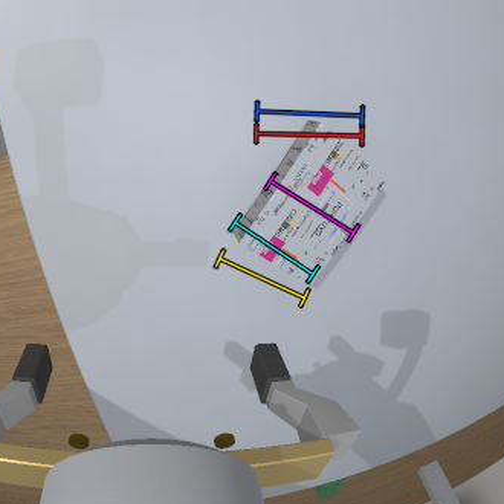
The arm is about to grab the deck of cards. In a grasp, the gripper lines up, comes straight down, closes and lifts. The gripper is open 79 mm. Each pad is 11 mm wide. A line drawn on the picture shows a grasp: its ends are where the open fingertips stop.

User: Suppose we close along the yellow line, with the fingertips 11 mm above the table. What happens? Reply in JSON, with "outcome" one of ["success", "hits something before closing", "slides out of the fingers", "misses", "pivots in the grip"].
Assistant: {"outcome": "misses"}
